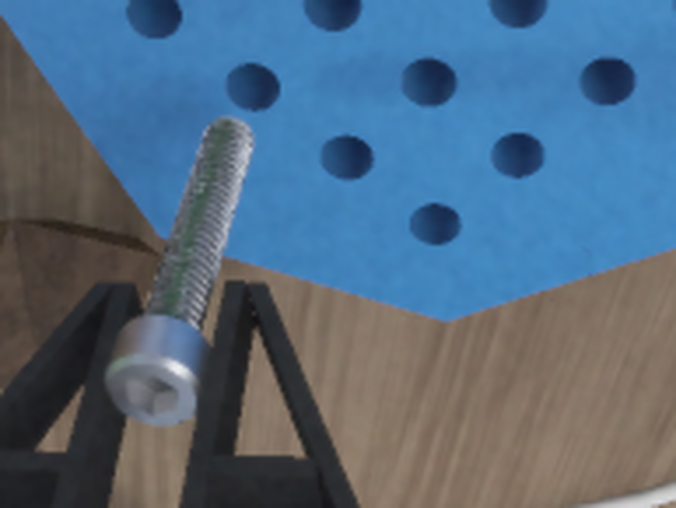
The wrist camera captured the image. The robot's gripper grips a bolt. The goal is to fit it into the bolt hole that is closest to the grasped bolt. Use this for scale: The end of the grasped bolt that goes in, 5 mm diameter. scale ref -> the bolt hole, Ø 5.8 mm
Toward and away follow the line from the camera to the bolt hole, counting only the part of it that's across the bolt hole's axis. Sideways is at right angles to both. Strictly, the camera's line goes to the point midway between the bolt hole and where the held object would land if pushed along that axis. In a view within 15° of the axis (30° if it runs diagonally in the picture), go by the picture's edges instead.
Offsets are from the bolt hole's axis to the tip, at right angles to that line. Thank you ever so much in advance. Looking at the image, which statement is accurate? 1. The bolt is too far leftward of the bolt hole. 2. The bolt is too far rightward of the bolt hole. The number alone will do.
1
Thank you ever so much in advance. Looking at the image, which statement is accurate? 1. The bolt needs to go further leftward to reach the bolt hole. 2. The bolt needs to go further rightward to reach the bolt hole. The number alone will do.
2
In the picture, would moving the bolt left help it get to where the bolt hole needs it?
No
